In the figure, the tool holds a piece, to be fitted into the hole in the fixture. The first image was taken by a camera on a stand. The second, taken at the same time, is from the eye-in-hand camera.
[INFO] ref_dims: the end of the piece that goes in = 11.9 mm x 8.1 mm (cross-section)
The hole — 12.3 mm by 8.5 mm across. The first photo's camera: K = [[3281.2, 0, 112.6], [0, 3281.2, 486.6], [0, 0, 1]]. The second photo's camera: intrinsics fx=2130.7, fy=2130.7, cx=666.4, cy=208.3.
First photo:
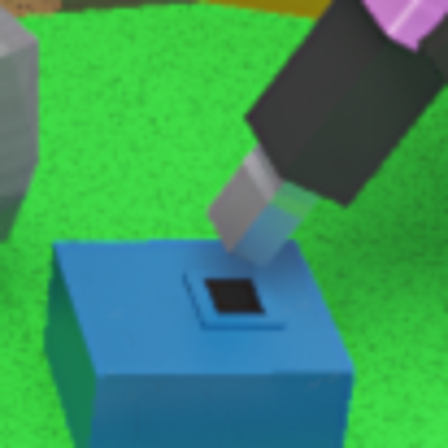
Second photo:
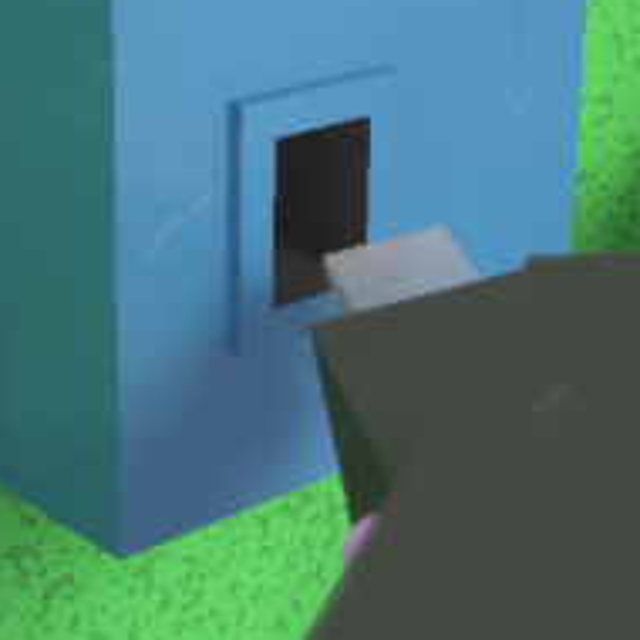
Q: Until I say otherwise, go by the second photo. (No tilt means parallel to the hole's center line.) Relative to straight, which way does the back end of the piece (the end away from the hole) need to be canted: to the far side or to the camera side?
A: Far side
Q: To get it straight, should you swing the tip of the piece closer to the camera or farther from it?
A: closer
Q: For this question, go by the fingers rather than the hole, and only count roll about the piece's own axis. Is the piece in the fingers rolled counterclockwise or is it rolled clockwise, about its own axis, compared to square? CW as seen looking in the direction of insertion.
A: Counterclockwise
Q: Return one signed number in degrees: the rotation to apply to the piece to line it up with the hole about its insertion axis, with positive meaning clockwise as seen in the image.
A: 11.2
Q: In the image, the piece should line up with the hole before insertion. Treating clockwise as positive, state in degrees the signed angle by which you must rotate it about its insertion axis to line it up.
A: +11.2°
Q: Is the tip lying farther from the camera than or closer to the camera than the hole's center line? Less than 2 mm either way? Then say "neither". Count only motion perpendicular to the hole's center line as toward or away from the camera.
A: Farther
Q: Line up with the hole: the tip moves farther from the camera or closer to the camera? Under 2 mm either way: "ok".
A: Closer
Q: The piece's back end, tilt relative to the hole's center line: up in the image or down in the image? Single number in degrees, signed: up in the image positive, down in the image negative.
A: -13.0
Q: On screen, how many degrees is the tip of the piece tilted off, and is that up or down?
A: 13.0°, up
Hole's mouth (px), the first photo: [234, 296]
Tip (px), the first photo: [233, 240]
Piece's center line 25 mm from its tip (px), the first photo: [322, 127]
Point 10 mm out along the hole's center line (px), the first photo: [241, 244]
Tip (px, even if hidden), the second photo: [396, 318]
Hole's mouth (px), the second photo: [322, 211]
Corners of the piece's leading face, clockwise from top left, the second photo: [325, 256], [437, 227], [464, 377], [356, 407]
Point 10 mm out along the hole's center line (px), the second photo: [423, 254]
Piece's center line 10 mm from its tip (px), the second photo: [433, 376]
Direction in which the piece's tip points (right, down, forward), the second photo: [-0.34, -0.32, 0.88]
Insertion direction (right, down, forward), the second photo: [-0.76, -0.28, 0.59]
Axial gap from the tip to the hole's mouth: 7.8 mm
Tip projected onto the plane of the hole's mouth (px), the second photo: [319, 283]
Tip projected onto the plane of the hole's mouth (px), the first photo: [228, 280]
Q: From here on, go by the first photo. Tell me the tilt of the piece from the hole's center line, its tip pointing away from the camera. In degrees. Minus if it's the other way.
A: -6.6
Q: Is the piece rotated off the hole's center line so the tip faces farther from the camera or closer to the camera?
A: Closer
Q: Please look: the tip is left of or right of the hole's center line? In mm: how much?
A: 1.4 mm left
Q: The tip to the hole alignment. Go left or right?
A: Right
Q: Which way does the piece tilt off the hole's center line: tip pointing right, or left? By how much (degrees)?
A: 28.9° left
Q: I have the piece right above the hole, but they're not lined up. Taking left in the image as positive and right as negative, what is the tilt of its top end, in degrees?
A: -28.9°
